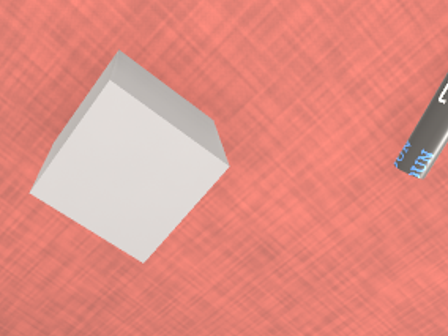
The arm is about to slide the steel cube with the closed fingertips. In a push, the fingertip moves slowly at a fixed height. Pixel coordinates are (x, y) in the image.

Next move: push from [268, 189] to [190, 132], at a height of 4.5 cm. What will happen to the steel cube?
It slides, and turns counterclockwise by about 30° (seen from above).
